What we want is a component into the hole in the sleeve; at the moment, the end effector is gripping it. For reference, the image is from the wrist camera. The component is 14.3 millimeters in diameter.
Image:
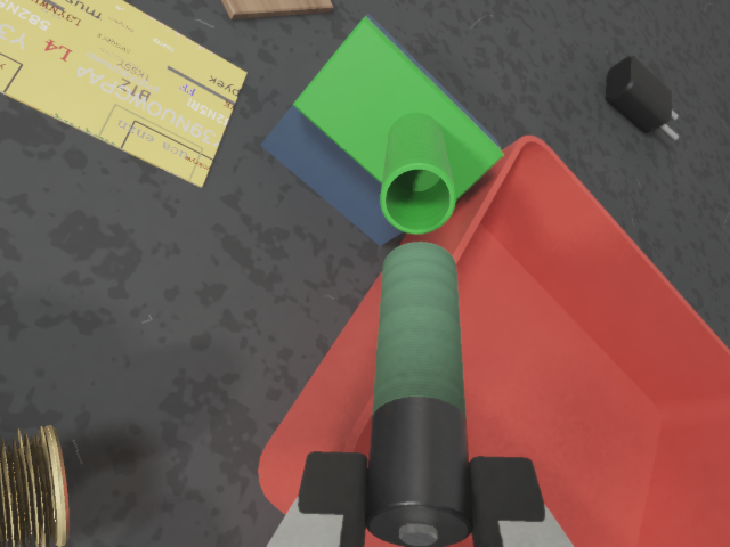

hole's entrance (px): (417, 200)
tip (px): (419, 268)
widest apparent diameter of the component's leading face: 74 px
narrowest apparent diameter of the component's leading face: 53 px
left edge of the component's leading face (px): (382, 269)
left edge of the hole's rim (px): (385, 201)
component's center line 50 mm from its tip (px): (418, 529)
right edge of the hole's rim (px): (450, 198)
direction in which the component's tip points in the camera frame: [0.07, -0.69, 0.72]
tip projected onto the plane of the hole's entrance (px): (417, 215)

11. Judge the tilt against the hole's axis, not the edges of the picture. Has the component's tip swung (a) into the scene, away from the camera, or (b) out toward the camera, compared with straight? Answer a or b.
b

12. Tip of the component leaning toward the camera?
Yes

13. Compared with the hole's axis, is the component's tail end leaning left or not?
yes

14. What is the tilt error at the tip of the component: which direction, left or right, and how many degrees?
Right, 2°

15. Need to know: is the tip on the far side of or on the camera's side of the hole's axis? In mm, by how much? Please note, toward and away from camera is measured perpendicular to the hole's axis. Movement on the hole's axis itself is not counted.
far side, 3.8 mm
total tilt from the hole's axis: 16 degrees
